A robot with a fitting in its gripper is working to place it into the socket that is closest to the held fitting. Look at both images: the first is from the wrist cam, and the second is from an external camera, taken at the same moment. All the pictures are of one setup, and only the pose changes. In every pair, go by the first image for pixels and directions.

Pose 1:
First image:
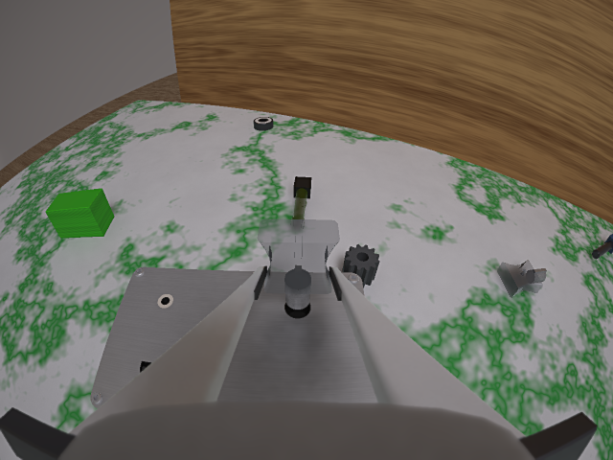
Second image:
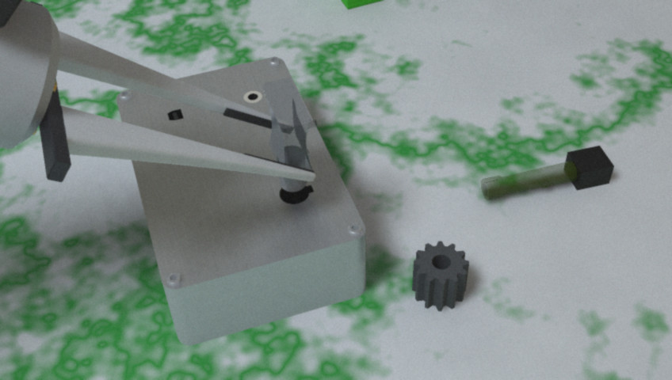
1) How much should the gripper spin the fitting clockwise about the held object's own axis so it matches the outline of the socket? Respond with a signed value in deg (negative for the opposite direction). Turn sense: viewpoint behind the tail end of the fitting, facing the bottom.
0.0

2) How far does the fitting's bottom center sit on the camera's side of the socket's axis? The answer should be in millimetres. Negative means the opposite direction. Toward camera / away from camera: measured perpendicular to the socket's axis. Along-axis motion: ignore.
0

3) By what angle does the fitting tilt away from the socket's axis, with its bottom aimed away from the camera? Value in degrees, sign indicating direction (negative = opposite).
0.0

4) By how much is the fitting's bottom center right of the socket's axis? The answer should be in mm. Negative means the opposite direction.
0

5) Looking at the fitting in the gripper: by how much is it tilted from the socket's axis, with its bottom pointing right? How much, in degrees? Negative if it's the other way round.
0.0

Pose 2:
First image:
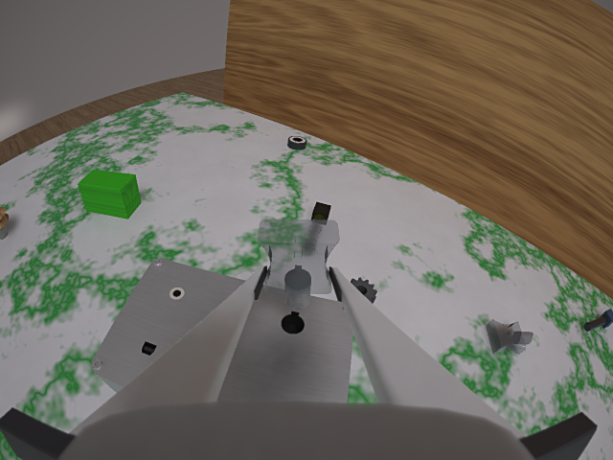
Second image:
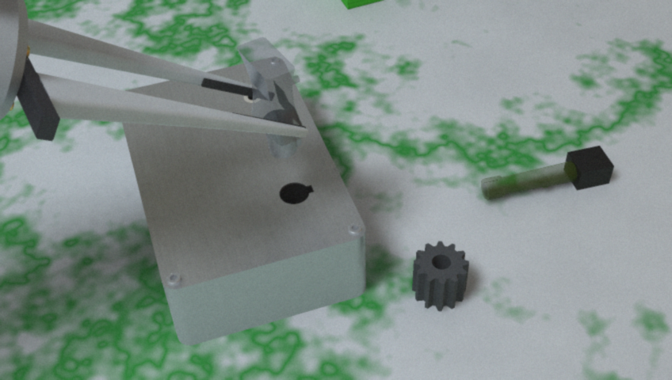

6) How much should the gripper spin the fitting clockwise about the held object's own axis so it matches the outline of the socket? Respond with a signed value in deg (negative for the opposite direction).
10.0

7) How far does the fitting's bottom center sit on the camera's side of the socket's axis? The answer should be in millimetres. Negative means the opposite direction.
3

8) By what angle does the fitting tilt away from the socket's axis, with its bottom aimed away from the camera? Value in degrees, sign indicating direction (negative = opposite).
3.2

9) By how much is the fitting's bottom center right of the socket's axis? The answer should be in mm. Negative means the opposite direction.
0

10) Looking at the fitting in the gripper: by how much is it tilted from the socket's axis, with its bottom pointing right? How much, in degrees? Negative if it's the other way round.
6.2

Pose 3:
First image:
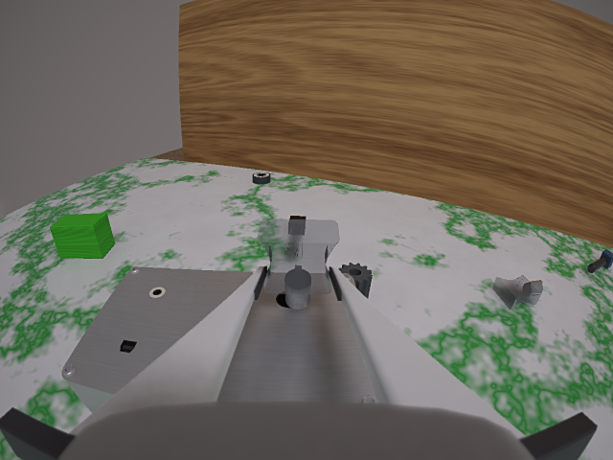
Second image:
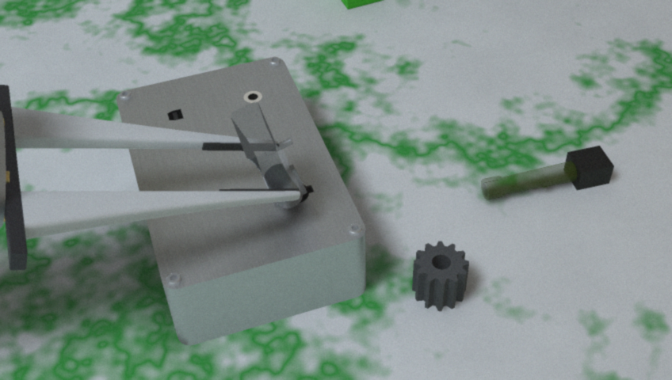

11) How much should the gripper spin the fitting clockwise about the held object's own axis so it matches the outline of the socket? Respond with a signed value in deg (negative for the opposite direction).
0.0

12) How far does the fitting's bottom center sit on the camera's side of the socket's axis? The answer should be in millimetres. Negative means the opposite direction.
3

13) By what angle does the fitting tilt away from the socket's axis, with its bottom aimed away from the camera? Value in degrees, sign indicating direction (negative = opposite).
15.9

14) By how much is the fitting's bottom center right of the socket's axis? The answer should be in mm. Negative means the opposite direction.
5

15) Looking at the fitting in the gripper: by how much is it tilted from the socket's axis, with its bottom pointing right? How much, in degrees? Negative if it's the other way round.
0.5

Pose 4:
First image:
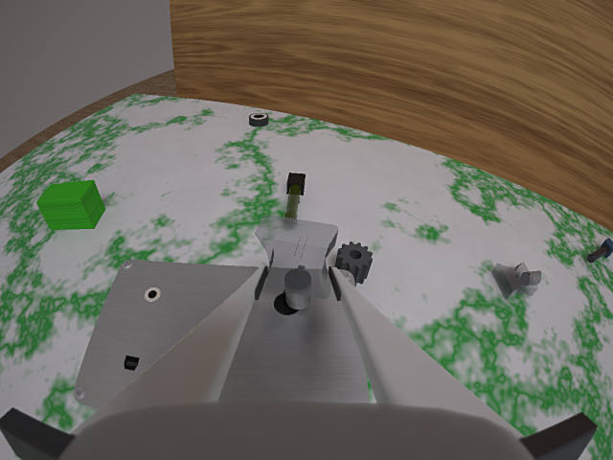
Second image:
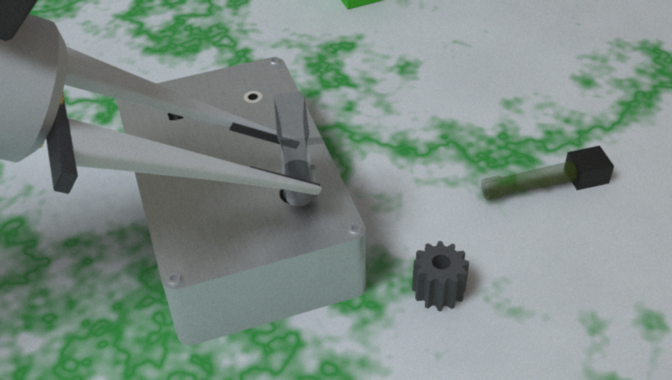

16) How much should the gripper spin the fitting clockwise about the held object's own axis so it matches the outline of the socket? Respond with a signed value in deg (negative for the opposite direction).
-12.8

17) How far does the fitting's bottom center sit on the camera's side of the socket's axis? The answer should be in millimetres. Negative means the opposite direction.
-1

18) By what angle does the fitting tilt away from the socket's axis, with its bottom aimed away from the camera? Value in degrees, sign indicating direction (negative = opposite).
0.1

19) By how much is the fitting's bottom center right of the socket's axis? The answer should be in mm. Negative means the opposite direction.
6

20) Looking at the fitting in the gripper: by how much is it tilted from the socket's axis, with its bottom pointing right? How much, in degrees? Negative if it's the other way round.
2.9

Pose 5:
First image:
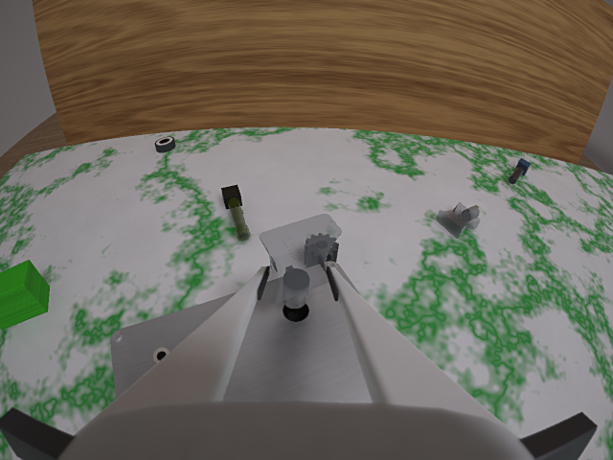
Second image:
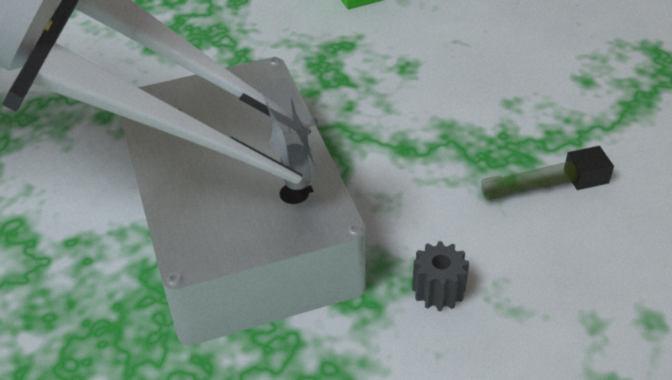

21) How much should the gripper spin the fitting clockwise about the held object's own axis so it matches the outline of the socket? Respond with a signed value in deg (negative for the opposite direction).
3.2

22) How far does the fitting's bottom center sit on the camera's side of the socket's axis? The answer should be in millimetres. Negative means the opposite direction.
-2

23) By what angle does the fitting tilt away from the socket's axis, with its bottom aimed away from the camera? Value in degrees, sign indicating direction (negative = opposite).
2.5

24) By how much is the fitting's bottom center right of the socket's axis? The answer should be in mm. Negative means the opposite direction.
-1

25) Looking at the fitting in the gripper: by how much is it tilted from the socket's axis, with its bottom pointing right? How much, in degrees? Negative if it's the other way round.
-3.4

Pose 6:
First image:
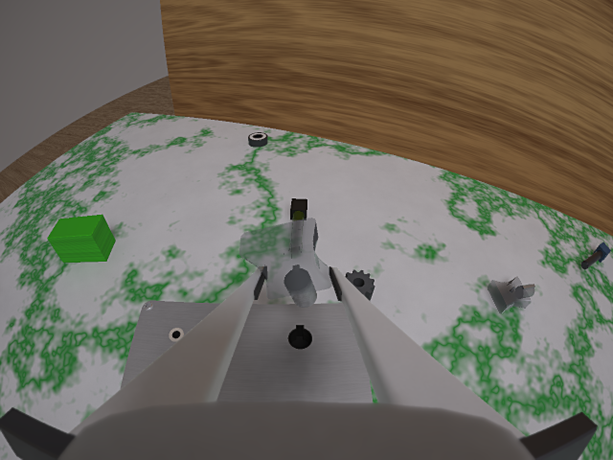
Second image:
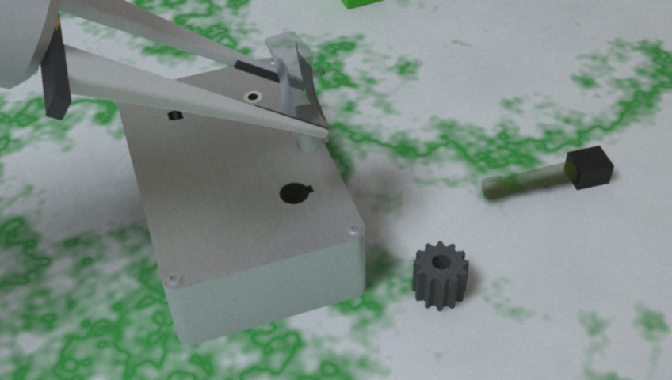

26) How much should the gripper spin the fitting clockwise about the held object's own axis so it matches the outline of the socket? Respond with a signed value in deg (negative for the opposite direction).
2.1

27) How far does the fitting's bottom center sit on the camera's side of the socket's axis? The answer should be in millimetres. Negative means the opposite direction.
-10

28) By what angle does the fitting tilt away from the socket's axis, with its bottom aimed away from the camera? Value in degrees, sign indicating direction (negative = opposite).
5.2

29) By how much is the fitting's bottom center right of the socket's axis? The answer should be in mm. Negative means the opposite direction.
2

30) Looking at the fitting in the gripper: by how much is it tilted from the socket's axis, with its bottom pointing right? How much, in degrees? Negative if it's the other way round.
14.4
